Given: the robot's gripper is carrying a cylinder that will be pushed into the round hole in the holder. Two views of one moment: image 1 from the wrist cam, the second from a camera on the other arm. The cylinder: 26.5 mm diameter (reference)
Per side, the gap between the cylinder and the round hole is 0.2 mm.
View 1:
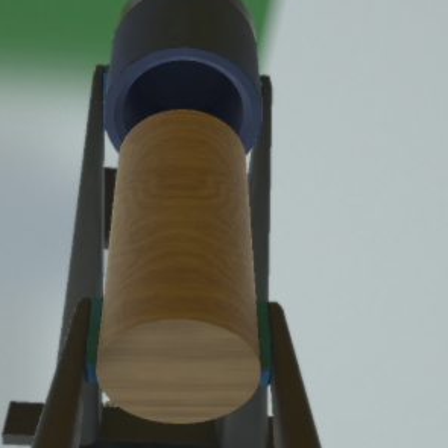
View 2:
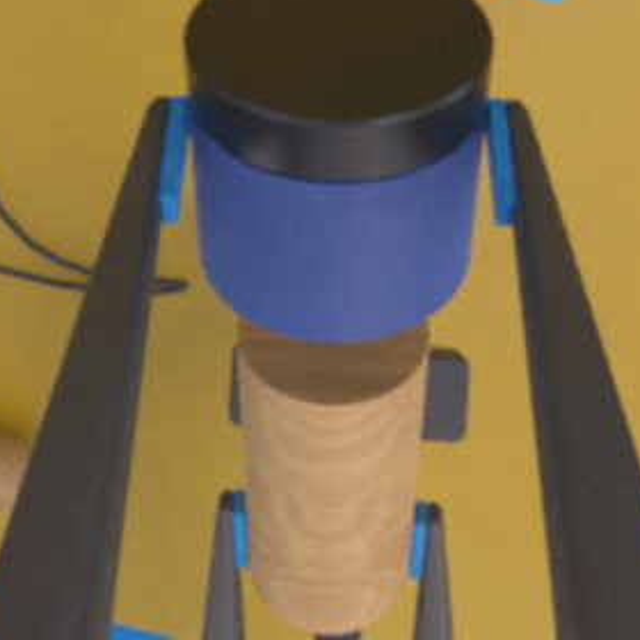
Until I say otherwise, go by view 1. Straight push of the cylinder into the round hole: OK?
Yes. It's lined up and straight, so guide it straight in.
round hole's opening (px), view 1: [182, 119]
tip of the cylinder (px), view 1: [182, 164]
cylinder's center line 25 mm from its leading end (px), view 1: [180, 246]
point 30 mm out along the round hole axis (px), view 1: [181, 206]
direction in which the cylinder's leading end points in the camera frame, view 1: [0.03, -0.73, 0.68]
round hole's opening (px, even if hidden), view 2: [334, 242]
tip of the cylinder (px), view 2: [333, 328]
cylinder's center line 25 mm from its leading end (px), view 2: [331, 442]
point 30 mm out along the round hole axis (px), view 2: [332, 392]
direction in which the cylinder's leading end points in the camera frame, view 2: [0.00, -0.79, -0.62]
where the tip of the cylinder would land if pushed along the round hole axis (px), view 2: [334, 242]
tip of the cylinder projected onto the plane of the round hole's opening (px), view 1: [182, 119]
